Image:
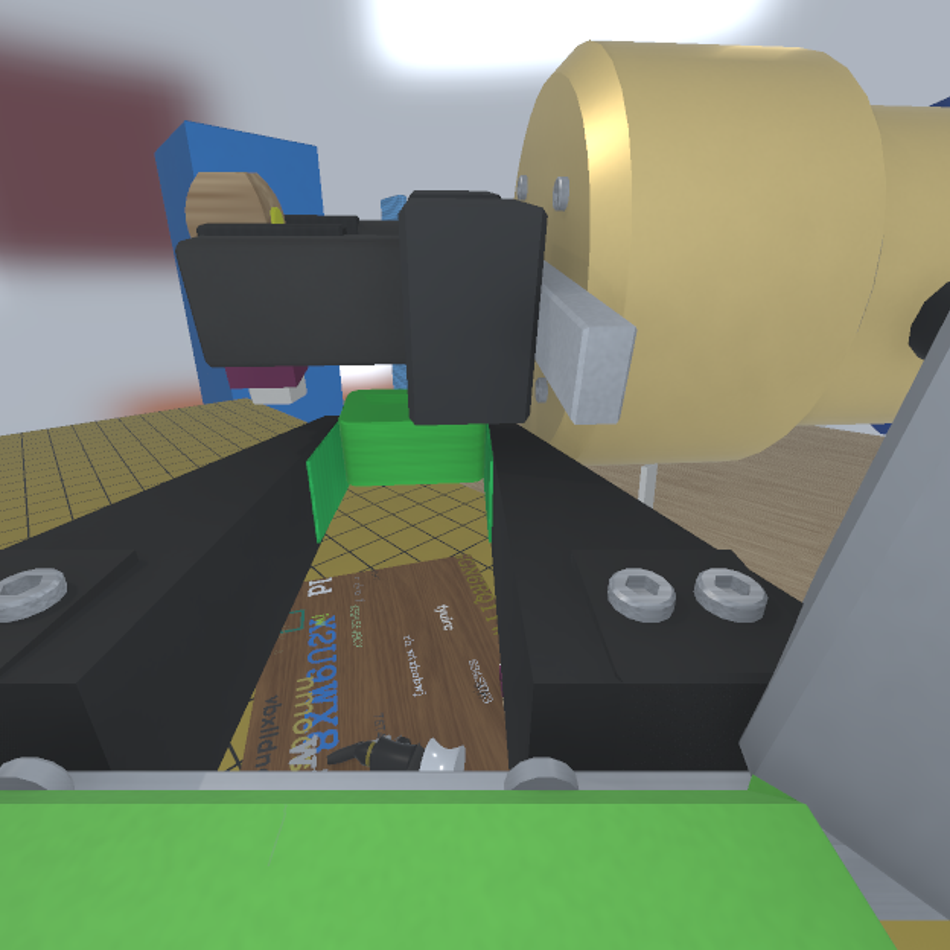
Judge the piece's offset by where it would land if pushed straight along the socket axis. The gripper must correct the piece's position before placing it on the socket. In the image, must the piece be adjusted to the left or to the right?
To the right
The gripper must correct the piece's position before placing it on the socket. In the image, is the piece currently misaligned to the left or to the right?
To the left
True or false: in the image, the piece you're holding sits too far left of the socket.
True
